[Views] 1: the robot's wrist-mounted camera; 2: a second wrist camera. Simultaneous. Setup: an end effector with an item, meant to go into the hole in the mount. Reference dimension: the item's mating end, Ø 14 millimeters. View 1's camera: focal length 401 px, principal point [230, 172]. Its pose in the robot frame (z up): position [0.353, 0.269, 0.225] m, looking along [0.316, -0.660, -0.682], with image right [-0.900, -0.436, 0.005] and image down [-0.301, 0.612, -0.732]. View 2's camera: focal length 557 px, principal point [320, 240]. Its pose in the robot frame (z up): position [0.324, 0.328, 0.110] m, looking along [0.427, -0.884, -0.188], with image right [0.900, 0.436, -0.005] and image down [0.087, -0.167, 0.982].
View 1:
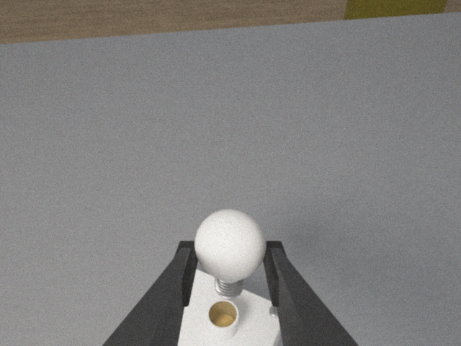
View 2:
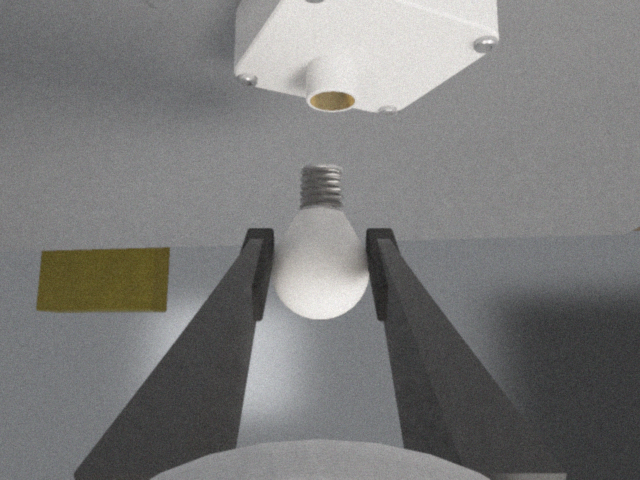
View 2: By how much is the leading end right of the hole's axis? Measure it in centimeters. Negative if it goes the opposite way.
-0.32

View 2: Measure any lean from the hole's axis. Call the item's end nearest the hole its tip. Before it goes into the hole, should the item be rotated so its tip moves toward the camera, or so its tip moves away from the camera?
It should be rotated so its tip moves away from the camera.

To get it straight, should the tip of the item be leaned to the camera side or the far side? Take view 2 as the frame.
Lean it 2° to the far side.

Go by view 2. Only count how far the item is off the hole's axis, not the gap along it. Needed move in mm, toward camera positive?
2.1 mm

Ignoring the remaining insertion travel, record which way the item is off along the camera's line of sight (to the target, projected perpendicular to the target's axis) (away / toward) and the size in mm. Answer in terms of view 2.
Away, 2.1 mm

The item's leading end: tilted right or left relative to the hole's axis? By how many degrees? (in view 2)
Right, 1°

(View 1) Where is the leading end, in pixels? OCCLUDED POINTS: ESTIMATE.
[229, 286]

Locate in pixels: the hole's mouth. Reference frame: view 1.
[222, 313]

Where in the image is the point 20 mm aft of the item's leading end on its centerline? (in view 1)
[229, 261]

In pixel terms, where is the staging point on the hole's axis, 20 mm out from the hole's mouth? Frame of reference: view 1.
[222, 293]

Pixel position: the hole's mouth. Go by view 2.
[332, 101]

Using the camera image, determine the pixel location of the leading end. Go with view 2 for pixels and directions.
[322, 169]

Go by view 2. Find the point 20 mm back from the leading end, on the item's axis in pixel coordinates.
[320, 231]

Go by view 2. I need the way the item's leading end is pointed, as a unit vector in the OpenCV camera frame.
[0.02, -0.99, 0.15]

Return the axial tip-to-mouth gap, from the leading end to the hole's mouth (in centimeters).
2.19 cm

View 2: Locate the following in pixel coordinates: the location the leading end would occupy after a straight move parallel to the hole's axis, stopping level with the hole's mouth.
[322, 104]

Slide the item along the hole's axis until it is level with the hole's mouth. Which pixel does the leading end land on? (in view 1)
[228, 309]

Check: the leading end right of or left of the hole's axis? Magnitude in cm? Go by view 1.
Right, 0.32 cm

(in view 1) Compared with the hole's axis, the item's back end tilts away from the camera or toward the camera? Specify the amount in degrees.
Away, 2°

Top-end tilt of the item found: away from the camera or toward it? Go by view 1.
The top end is tilted 2° away from the camera.
